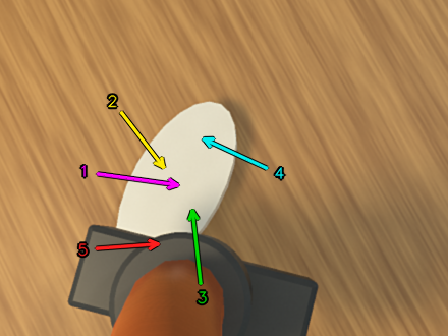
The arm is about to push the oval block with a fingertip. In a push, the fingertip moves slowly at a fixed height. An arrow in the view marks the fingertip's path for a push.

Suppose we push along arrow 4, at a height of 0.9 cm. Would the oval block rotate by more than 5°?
Yes.
